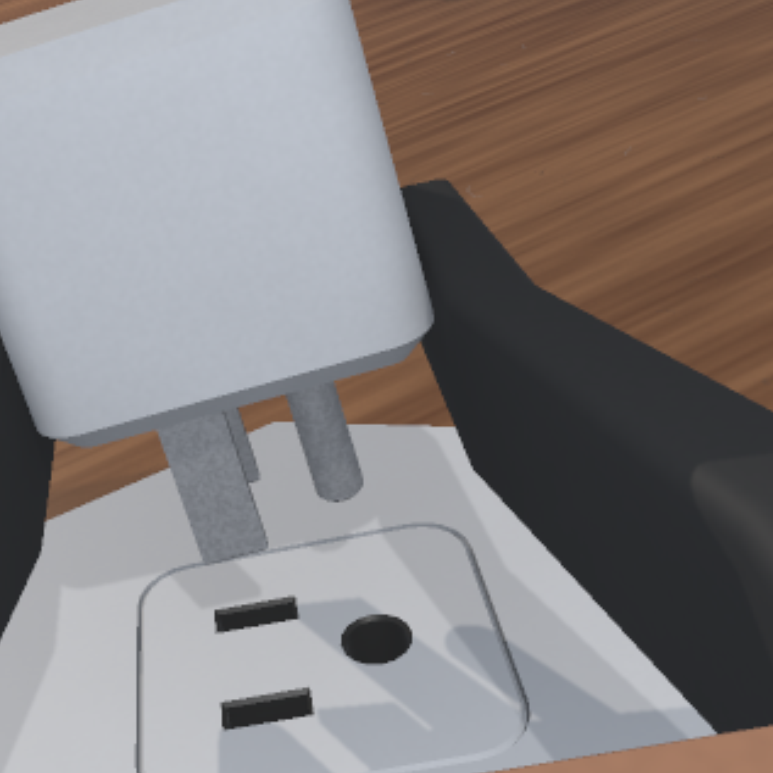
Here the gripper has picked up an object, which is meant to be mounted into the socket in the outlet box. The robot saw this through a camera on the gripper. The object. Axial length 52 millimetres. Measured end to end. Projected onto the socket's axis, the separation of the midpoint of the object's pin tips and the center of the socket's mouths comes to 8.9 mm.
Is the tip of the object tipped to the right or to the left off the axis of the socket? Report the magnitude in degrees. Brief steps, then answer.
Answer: Tip at (283, 505)
50 mm back along its center line: (127, 27)
If it were straight, that would be at (174, 24)
The difference has a component of 46.3 px to the left
At about 11.64 px/mm, that's 46.3 / 11.64 = 4.0 mm
Its top leans asin(4.0 / 50) = 5° that way, so its tip points to the right
Final answer: Right, 5°
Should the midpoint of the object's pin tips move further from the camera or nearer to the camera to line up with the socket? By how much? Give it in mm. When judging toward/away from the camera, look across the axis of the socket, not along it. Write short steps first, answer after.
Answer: Tip at (283, 505), socket at (314, 649)
Gap along the axis ≈ 8.9 mm
Pushed straight in, it lands at (300, 577)
Its miss has a component of 73.8 px further from the camera
Scale that way ≈ 6.9 px/mm
Offset = 73.8 / 6.9 = 10.7 mm
Final answer: Nearer, 10.7 mm
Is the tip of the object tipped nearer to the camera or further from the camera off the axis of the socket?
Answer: Nearer
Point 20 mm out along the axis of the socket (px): (274, 475)
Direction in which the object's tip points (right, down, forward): [0.31, 0.90, 0.30]
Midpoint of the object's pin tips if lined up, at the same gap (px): (297, 574)
